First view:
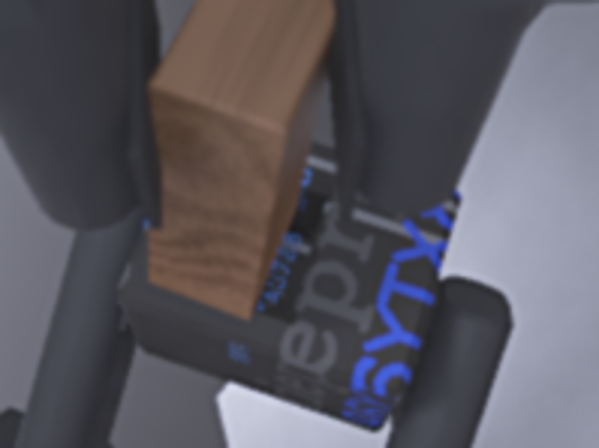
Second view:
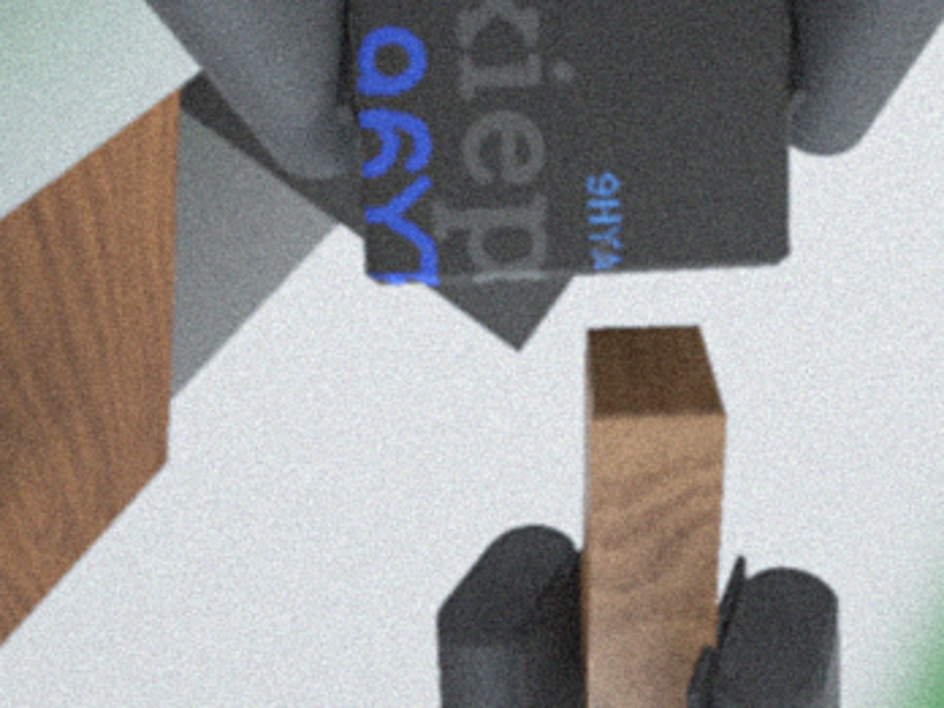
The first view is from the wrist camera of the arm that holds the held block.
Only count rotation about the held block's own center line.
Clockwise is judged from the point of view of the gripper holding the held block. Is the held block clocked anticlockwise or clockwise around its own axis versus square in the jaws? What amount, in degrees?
clockwise, 23°
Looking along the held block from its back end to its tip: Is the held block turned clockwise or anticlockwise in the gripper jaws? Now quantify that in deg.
clockwise, 23°
